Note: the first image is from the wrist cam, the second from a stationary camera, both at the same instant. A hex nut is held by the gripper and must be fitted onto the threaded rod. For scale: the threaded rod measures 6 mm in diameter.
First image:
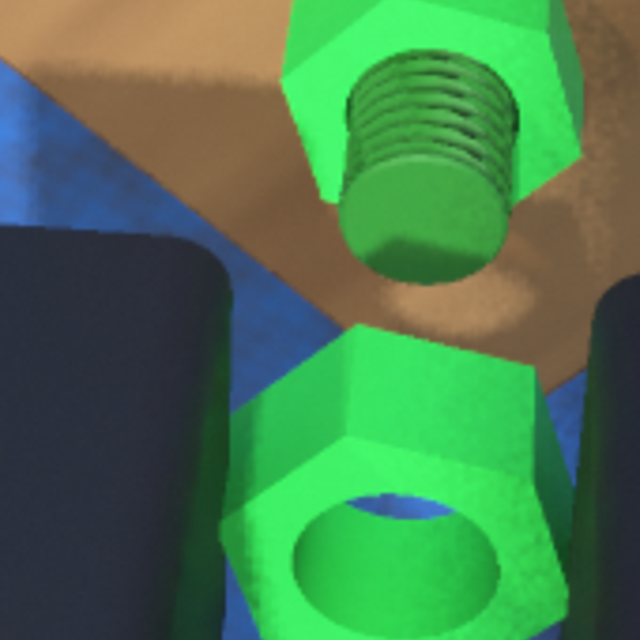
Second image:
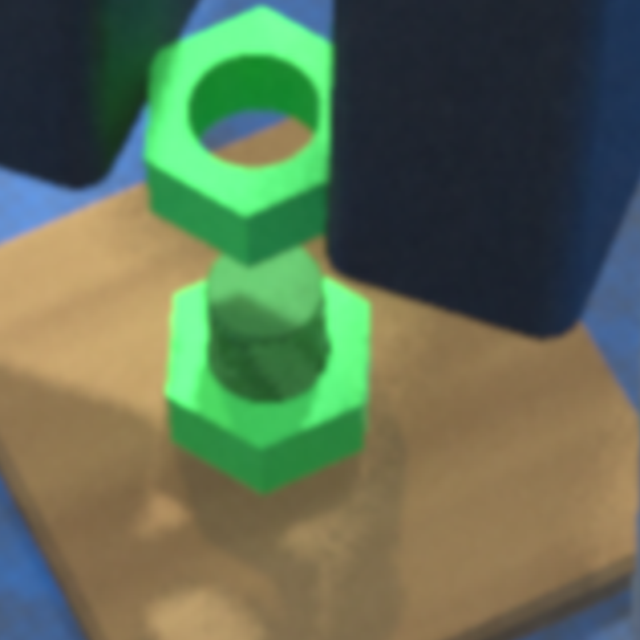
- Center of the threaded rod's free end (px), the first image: [423, 224]
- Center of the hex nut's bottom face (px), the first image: [405, 448]
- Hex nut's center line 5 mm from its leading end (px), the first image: [395, 566]
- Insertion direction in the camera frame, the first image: [0.08, -0.62, 0.78]
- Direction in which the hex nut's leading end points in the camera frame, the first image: [0.08, -0.62, 0.78]
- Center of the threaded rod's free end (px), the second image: [264, 287]
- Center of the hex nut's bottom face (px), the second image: [257, 168]
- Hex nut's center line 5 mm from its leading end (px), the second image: [254, 111]
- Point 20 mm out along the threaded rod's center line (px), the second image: [251, 63]
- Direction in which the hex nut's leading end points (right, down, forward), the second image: [0.00, 0.52, 0.85]
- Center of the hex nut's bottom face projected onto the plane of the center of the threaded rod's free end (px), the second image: [264, 287]
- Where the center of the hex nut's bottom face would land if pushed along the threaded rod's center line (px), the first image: [423, 224]
